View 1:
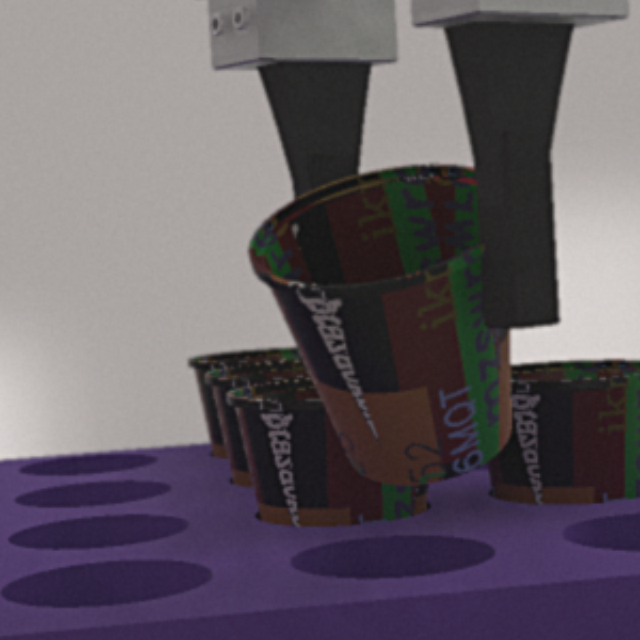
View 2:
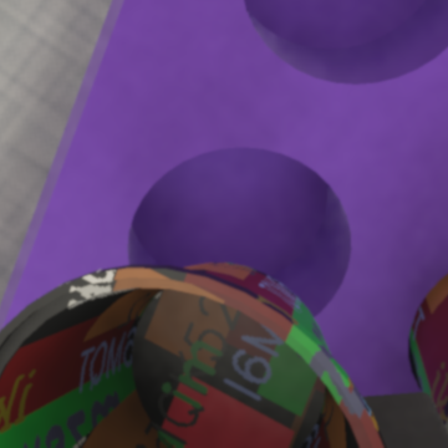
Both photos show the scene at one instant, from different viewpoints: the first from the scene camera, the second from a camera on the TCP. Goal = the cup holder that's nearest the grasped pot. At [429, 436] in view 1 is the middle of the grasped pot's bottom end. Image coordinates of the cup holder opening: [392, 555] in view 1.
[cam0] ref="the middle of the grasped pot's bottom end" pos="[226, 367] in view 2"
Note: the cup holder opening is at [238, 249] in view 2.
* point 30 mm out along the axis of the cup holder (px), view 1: [383, 399]
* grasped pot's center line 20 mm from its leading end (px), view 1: [408, 346]
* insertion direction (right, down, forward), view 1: [0.06, 1.00, 0.03]
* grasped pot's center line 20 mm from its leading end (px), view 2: [202, 414]
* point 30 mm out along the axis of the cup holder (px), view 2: [266, 362]
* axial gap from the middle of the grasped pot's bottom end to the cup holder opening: 22 mm
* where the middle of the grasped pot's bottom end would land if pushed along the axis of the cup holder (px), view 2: [211, 282]
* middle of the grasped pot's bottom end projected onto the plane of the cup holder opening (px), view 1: [435, 554]
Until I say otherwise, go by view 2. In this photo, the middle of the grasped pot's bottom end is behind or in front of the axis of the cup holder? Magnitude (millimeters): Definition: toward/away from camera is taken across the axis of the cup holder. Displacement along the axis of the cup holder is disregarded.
behind, 6 mm
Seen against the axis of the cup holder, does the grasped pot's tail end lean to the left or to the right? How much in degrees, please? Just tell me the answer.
left, 11°
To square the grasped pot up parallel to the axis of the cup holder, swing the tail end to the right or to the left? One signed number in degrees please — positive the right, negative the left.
+11
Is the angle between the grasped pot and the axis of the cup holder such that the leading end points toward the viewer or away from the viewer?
away
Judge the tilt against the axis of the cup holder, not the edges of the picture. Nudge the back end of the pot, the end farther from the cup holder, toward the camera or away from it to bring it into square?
Away from it
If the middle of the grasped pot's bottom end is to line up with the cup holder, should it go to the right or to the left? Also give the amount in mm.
right, 6 mm
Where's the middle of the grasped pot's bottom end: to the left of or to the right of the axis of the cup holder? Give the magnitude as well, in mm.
left, 6 mm
